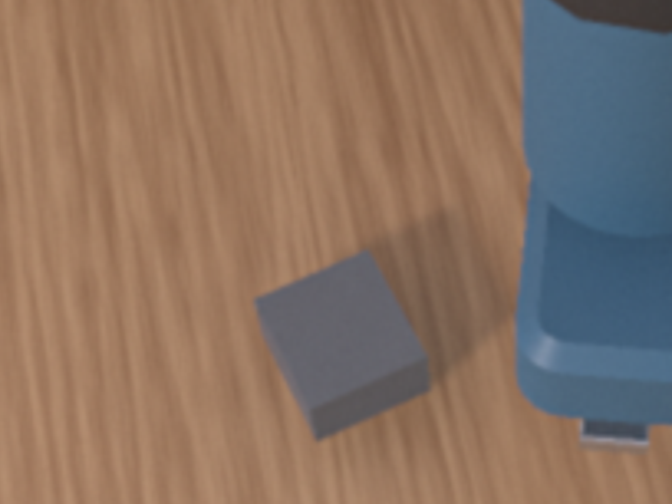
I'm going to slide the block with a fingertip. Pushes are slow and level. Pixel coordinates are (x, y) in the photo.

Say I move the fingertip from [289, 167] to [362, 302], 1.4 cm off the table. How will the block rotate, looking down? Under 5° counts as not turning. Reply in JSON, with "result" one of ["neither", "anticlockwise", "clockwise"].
{"result": "clockwise"}
